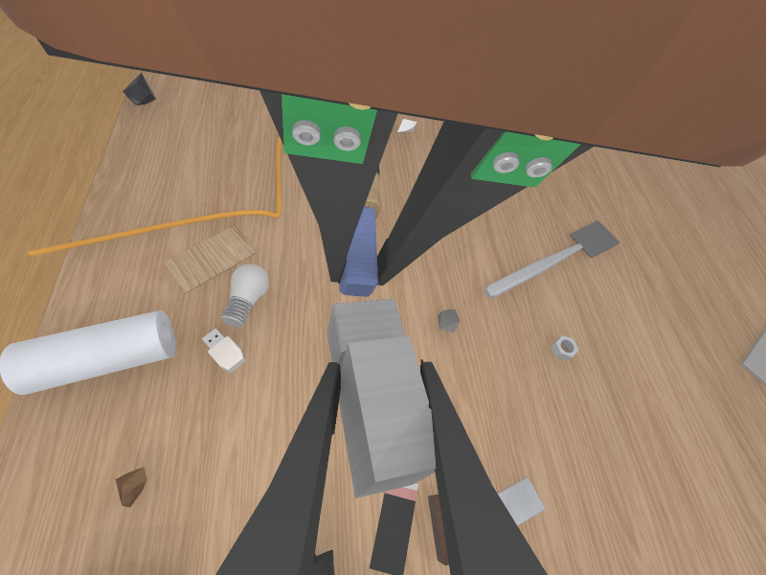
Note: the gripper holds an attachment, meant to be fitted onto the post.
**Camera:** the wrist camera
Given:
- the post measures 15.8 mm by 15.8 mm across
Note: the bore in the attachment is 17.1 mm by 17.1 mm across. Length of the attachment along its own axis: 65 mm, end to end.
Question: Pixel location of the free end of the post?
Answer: (358, 290)
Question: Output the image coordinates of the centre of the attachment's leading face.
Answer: (359, 317)
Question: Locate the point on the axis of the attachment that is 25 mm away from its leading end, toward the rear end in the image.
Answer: (372, 371)
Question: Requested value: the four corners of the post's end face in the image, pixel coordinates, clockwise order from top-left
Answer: (348, 283), (374, 285), (368, 297), (343, 295)
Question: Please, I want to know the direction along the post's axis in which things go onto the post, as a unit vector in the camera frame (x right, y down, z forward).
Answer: [-0.04, -0.89, 0.46]
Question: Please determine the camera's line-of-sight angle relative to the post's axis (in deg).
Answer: 63
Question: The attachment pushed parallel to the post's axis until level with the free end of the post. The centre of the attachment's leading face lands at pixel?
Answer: (359, 287)
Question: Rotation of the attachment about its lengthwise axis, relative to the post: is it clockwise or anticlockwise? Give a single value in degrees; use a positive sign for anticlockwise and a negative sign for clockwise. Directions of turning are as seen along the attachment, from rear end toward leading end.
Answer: 2
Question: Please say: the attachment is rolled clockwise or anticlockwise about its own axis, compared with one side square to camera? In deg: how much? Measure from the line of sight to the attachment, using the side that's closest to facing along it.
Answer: 15 deg clockwise
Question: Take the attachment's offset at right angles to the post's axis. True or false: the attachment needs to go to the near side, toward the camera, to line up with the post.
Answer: False
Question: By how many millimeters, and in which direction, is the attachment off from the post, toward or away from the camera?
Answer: 2.7 mm toward the camera
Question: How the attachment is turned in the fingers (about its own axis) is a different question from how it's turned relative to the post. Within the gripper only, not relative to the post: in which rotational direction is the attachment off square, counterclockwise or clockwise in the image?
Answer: Clockwise
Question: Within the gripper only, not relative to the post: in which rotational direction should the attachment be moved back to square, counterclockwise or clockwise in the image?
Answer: Counterclockwise
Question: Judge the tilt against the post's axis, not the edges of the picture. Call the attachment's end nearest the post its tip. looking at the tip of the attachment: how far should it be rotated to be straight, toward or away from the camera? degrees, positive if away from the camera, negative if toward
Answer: -6°
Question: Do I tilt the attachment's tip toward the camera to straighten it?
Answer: Yes.
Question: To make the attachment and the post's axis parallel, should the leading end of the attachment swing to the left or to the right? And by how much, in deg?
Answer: 10 deg right
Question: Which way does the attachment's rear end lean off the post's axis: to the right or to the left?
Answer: right
